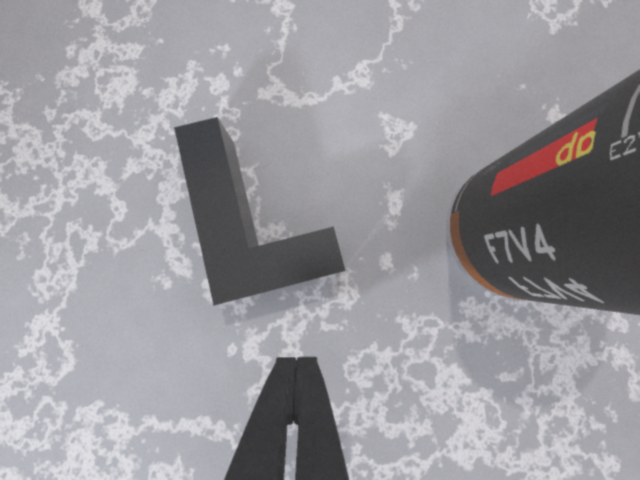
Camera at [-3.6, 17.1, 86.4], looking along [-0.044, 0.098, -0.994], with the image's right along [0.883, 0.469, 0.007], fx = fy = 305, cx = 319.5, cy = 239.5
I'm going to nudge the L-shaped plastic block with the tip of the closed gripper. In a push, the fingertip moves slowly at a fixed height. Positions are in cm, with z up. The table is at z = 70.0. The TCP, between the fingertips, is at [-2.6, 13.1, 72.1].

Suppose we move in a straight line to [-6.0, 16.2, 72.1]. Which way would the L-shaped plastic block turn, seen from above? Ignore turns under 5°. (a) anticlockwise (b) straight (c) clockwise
b
